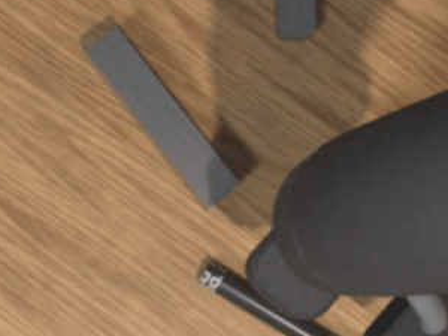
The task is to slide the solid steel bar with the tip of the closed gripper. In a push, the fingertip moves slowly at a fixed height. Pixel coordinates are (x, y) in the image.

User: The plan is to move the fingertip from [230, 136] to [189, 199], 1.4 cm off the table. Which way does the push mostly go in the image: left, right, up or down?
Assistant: down

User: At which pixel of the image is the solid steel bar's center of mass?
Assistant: [161, 120]

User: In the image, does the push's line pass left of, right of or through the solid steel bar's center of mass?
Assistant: Right of it

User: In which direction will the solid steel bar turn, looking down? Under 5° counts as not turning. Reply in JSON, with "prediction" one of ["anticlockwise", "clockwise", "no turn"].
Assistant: {"prediction": "clockwise"}
